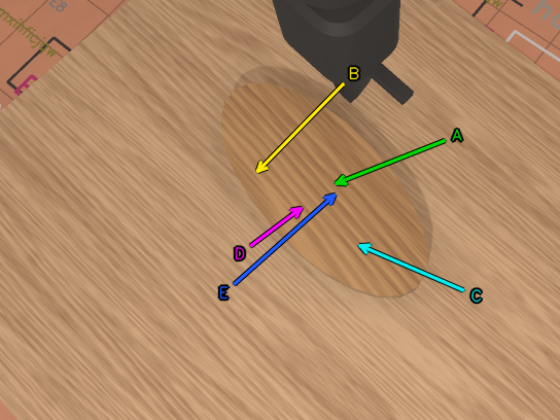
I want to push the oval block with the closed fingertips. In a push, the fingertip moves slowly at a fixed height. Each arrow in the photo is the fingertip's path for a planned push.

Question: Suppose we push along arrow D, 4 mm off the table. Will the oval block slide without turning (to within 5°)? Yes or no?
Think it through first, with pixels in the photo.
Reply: The push goes from (251, 245) to (300, 208).
In the photo, it goes mostly right.
The center of mass is at (322, 187).
The push's line passes through the center of mass.
Pushing right, through the center of mass, slides it with almost no turn.
Answer: Yes
